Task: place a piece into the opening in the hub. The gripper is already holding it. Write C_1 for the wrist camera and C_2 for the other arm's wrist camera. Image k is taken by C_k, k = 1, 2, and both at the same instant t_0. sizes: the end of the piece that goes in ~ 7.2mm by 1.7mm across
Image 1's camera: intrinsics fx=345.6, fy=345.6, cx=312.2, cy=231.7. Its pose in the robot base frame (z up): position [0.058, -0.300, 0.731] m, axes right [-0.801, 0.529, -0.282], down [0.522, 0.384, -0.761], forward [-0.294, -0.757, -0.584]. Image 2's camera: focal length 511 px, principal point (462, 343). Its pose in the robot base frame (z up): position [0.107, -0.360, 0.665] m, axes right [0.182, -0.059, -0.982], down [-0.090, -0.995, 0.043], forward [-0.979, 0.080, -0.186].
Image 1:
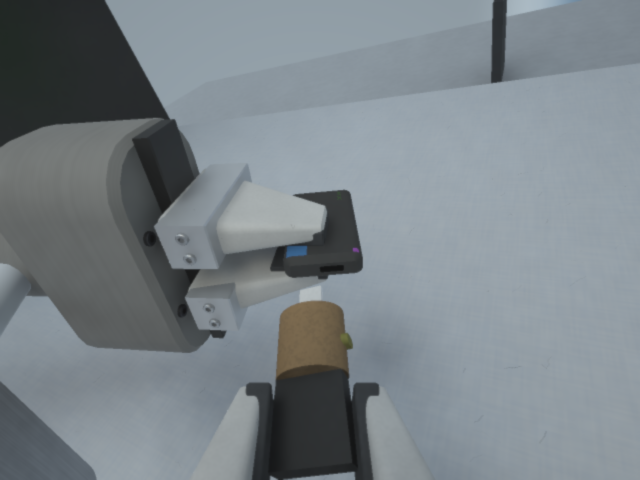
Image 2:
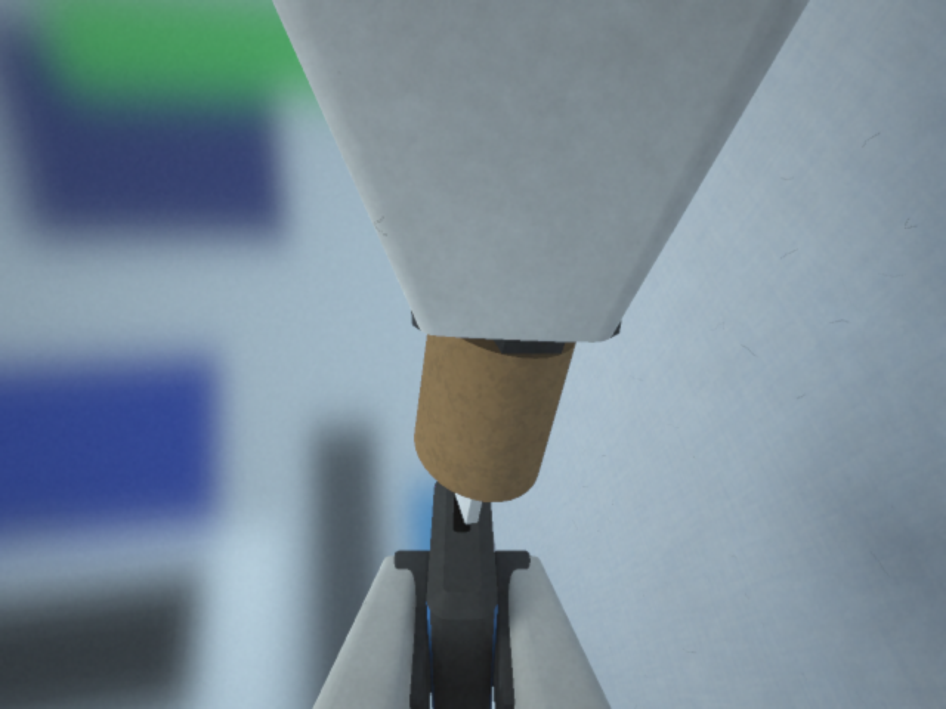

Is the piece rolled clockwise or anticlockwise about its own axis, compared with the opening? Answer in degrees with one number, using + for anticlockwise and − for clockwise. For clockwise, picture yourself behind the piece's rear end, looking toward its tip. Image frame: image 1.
15.0
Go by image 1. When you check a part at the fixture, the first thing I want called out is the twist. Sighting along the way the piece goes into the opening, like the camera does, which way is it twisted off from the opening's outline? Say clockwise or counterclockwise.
counterclockwise
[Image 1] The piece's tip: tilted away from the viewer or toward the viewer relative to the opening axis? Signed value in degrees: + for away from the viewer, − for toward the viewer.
-8.4
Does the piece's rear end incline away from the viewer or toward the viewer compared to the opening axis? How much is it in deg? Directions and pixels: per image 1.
8.4° away
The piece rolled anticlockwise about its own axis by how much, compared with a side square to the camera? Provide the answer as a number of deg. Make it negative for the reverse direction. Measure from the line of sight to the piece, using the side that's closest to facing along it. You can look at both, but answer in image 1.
20.5
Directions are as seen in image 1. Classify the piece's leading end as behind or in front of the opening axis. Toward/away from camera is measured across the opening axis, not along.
behind
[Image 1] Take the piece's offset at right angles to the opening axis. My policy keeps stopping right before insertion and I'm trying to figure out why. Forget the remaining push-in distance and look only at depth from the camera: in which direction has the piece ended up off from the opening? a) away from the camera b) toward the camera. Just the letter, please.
a
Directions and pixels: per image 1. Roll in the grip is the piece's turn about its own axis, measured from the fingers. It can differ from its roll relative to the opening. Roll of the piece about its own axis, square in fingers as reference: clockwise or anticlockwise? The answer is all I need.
anticlockwise
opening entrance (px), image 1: (331, 268)
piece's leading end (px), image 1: (311, 289)
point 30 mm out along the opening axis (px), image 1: (337, 341)
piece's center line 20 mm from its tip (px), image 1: (311, 347)
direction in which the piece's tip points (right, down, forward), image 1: [-0.01, -0.68, 0.73]
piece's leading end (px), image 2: (464, 503)
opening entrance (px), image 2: (461, 511)
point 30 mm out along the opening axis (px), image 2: (461, 344)
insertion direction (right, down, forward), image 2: [0.00, 0.88, 0.47]
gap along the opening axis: 8.9 mm
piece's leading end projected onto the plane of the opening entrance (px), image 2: (464, 548)
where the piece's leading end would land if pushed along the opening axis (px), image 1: (311, 271)
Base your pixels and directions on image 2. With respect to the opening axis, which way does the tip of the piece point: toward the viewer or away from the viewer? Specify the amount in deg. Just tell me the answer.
0.1° away
